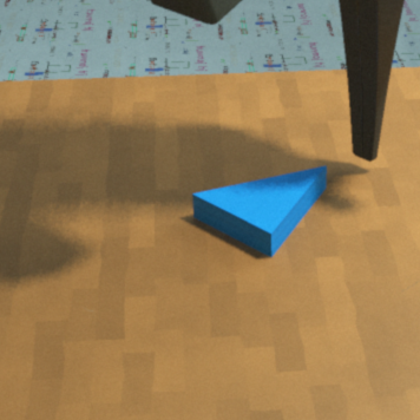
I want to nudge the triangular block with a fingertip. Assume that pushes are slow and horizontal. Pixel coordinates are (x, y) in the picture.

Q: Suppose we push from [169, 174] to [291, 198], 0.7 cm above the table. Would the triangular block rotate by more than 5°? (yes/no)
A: yes
